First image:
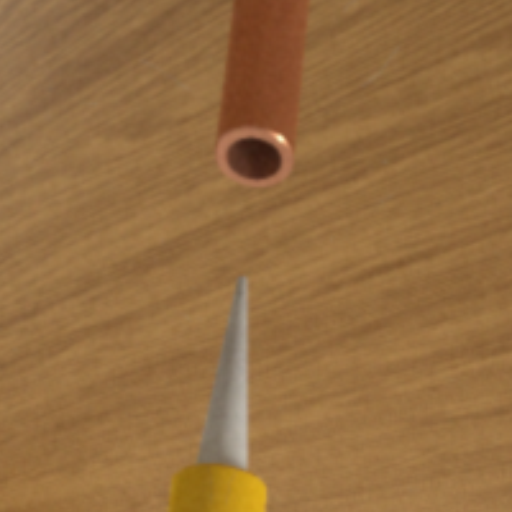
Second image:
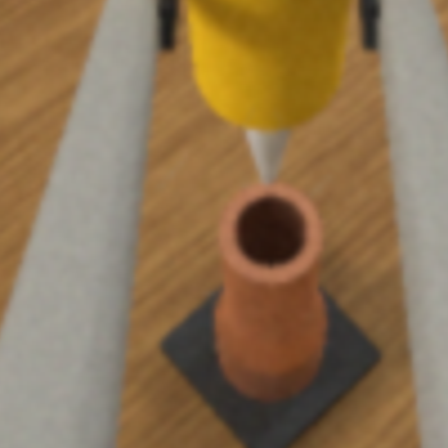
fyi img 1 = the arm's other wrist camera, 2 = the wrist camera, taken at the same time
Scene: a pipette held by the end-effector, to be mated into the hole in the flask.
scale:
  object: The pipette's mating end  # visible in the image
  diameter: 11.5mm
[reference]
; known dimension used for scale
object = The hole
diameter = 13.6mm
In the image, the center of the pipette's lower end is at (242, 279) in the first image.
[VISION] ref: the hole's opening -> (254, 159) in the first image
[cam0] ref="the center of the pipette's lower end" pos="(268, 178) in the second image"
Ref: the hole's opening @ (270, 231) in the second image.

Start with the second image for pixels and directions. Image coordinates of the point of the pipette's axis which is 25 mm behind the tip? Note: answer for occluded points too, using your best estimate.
(268, 126)
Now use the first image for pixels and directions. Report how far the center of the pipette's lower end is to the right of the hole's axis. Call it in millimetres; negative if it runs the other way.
0.4
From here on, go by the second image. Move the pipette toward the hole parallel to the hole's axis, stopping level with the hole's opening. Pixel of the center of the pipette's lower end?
(268, 236)
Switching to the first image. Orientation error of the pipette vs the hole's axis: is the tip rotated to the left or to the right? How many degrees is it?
0°
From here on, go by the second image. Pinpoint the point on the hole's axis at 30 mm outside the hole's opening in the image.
(271, 180)
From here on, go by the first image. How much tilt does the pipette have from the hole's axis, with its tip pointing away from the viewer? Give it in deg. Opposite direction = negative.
0
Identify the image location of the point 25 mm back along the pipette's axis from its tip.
(231, 376)
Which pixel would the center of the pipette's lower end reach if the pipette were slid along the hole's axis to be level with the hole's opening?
(256, 156)
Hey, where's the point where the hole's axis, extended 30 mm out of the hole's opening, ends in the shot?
(242, 265)
